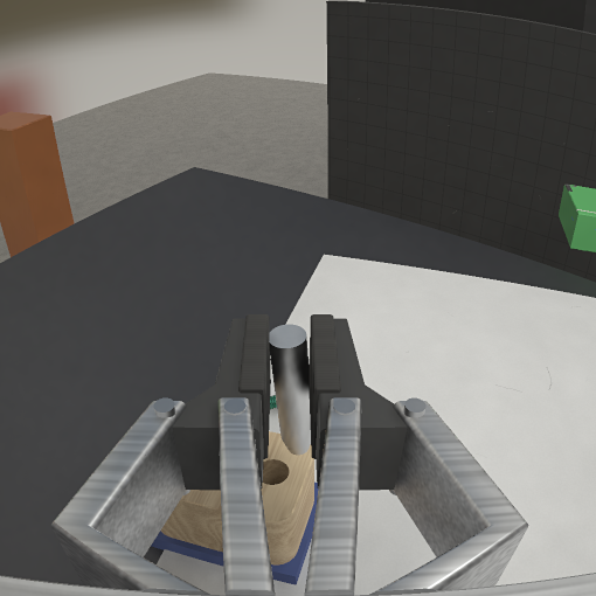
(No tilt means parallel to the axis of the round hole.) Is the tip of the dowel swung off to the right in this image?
Yes.

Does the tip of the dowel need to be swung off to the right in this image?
No.

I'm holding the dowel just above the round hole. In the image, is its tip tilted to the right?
Yes

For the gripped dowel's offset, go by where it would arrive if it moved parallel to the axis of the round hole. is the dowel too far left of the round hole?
no

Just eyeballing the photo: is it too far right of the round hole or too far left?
It's too far right.

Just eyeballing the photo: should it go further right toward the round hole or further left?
It should go further left.
